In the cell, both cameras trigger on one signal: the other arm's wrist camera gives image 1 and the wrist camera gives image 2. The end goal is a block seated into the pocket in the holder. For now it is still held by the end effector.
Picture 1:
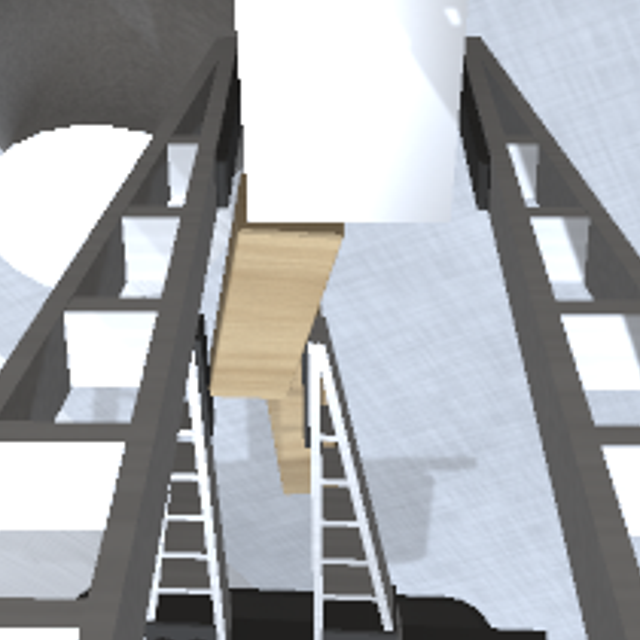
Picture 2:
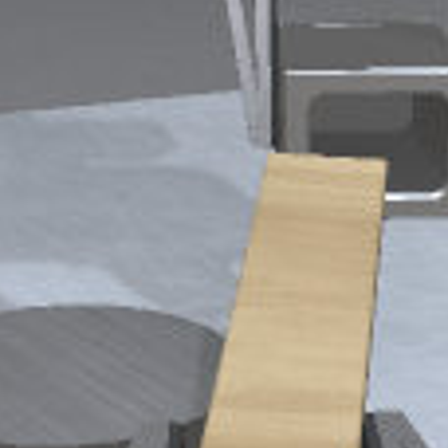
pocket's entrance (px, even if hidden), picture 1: x=347, y=168
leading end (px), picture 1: x=291, y=203
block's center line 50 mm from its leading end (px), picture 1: x=259, y=329
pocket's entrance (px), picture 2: x=380, y=146
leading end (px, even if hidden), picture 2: x=326, y=187
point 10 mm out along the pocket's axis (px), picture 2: x=388, y=163
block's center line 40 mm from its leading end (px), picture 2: x=295, y=380
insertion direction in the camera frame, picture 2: [0.01, -0.33, 0.94]
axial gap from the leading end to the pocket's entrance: 10.0 mm
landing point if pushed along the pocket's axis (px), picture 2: x=321, y=169
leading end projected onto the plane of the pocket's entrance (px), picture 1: x=290, y=152

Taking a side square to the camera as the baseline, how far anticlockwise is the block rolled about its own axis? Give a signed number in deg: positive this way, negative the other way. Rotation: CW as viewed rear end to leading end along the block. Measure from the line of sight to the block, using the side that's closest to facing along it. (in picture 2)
6

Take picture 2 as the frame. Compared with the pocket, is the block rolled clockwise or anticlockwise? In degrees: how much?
clockwise, 2 deg

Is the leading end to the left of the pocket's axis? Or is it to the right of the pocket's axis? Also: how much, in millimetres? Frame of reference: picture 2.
left, 8.0 mm

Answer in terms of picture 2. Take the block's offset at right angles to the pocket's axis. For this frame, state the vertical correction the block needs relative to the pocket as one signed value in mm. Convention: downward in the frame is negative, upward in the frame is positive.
+3.3 mm

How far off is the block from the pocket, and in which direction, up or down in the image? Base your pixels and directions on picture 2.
3.3 mm down

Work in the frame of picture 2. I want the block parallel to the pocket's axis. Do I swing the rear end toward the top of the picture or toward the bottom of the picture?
up

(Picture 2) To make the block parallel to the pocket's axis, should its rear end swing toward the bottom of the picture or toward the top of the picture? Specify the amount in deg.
up, 17 deg

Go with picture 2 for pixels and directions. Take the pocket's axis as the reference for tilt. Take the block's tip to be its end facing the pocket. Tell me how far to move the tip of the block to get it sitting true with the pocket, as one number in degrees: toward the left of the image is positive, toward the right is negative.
8°

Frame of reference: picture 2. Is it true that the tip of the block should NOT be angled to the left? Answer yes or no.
no

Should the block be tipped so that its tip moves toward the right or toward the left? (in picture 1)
Its tip should move toward the left.

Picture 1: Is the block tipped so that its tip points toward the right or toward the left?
Its tip points toward the right.

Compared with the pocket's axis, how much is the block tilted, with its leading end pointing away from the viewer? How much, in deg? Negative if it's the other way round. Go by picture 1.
-17
